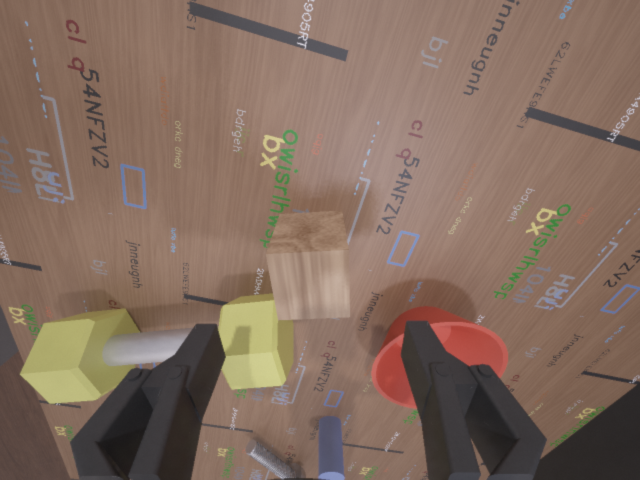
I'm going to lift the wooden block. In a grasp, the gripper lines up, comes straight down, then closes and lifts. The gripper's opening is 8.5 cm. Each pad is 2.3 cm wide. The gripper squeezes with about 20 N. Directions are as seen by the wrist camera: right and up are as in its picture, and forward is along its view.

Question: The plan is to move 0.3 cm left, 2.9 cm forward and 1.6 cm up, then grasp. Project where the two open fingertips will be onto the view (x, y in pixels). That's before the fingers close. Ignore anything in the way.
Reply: [234, 295] and [382, 292]

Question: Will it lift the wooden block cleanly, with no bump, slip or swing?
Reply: No.

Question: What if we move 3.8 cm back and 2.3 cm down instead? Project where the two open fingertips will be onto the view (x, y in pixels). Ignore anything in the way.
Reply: [180, 451] and [438, 450]

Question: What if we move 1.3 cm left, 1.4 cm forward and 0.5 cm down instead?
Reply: [206, 341] and [369, 339]

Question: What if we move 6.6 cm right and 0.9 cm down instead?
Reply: [362, 360] and [545, 358]

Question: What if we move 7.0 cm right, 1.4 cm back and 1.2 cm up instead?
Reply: [376, 325] and [582, 322]

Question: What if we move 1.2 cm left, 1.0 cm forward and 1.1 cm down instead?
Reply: [205, 355] and [372, 353]

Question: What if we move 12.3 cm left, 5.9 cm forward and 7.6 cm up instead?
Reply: [73, 199] and [196, 196]

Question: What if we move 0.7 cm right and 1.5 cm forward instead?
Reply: [244, 330] and [406, 328]

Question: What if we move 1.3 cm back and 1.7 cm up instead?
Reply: [210, 313] and [412, 310]
